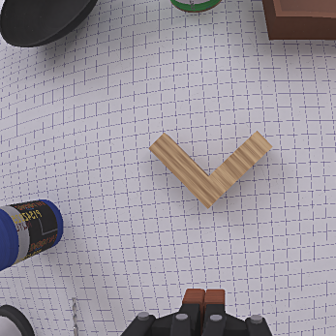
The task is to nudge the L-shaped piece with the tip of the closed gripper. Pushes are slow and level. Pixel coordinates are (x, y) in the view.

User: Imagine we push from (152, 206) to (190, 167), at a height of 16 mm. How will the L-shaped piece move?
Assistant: It slides, and turns clockwise by about 15° (seen from above).
